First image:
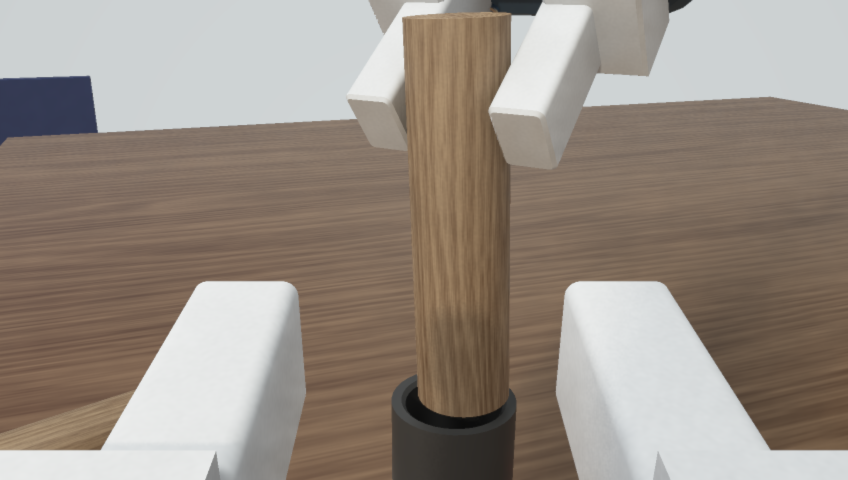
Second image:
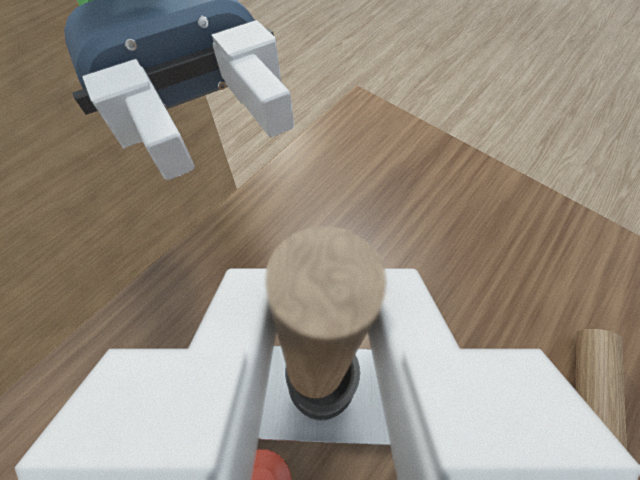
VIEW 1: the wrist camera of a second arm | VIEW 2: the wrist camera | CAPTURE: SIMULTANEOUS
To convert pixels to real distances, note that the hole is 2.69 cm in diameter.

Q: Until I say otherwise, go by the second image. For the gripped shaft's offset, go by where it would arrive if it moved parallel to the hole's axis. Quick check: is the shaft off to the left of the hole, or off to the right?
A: It's off to the left.
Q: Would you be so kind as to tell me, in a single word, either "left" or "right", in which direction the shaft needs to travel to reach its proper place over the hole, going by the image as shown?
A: right
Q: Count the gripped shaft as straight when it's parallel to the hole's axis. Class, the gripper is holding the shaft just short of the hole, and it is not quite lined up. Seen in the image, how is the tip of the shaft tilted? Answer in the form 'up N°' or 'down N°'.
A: down 2.1°
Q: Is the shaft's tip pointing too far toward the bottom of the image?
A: Yes
